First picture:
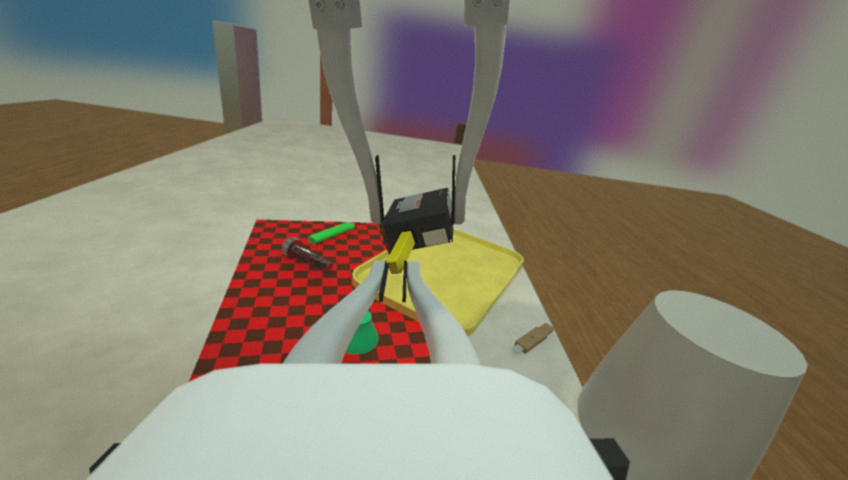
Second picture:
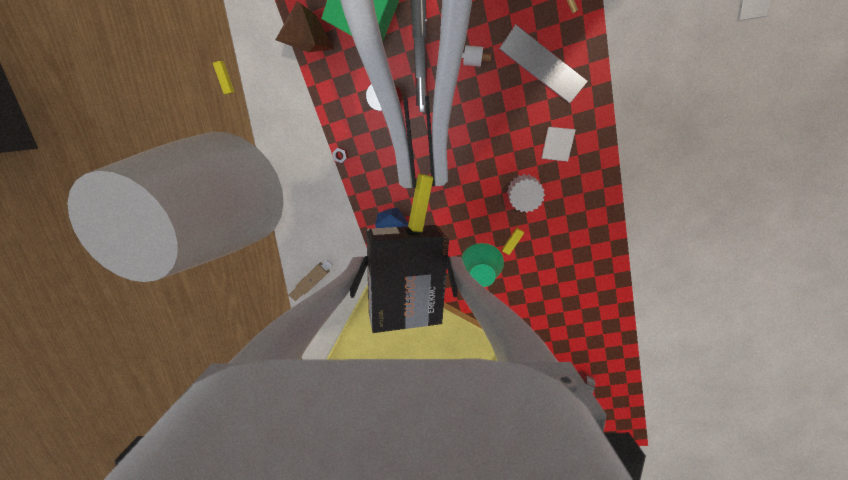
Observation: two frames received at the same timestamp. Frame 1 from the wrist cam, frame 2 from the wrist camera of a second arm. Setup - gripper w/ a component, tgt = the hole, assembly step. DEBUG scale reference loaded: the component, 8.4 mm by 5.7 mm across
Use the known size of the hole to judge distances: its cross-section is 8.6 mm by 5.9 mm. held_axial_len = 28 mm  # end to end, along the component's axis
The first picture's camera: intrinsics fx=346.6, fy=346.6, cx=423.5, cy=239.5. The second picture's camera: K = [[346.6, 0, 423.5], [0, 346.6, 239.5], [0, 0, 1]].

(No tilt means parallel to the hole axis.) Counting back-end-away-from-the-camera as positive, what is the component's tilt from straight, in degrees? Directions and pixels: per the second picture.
11 degrees
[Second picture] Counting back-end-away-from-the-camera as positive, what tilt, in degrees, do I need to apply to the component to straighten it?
-11 degrees
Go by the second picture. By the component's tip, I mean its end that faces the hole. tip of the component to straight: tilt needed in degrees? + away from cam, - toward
+11°
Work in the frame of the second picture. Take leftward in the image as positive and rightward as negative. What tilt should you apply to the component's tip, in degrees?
-9°
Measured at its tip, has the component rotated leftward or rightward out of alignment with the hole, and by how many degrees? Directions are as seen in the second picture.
Leftward, 9°
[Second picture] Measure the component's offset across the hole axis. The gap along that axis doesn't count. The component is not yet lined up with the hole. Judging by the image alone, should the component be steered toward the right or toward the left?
Toward the left
